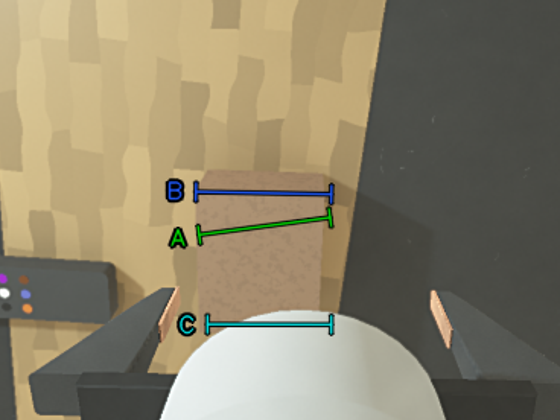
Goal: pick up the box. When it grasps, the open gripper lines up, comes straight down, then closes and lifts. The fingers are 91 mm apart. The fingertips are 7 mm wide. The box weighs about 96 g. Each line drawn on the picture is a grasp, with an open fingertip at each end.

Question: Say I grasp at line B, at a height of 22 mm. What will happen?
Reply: It's held firmly, and lifts cleanly.
